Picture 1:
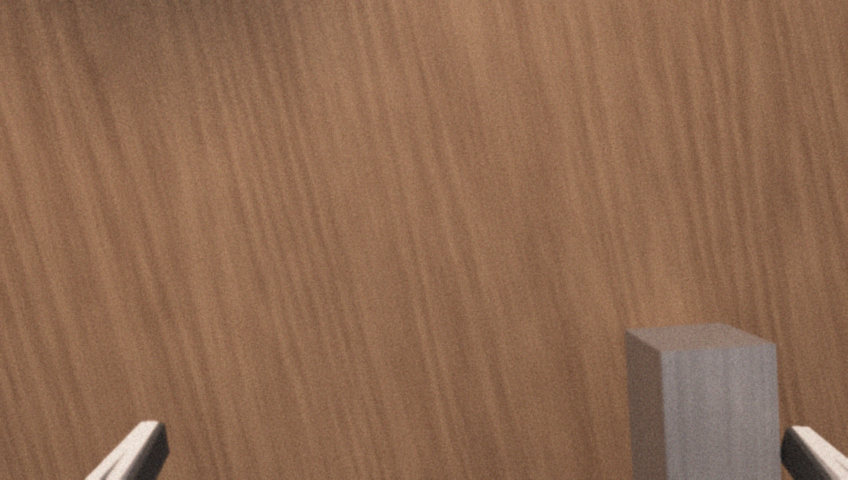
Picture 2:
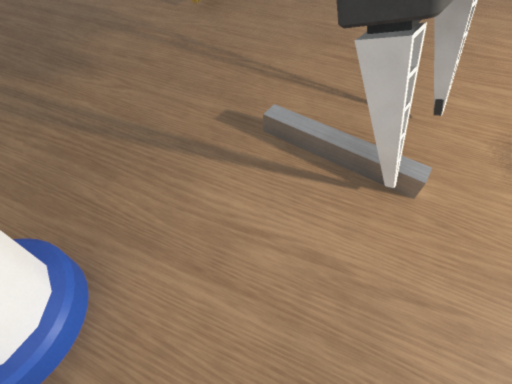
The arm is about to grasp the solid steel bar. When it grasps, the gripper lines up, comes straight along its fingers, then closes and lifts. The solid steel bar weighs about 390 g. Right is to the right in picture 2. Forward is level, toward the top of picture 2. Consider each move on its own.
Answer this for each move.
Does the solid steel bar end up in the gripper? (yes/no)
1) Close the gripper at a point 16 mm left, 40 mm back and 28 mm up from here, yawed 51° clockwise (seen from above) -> no
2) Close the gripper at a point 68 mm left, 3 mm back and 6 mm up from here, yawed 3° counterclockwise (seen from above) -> yes
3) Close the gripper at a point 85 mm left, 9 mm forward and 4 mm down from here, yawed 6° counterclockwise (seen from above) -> yes
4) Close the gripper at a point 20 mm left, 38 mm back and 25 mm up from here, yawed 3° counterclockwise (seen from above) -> no
